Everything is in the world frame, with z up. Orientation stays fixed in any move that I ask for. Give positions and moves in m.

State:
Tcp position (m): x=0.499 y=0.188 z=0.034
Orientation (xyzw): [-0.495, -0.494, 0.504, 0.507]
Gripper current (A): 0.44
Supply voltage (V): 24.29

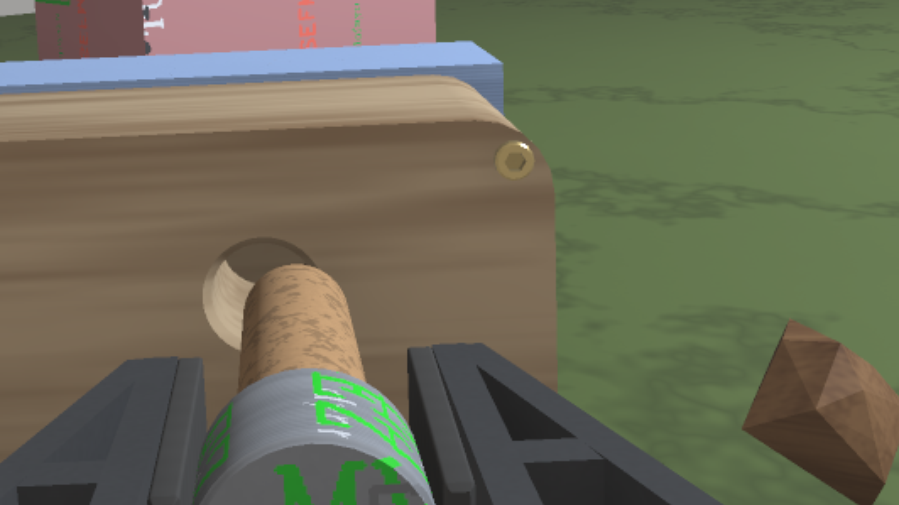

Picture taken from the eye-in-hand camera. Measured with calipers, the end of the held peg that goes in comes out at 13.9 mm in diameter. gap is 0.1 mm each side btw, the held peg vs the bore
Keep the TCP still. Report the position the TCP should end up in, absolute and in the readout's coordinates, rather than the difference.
x=0.499 y=0.188 z=0.034
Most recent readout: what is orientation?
[-0.495, -0.494, 0.504, 0.507]
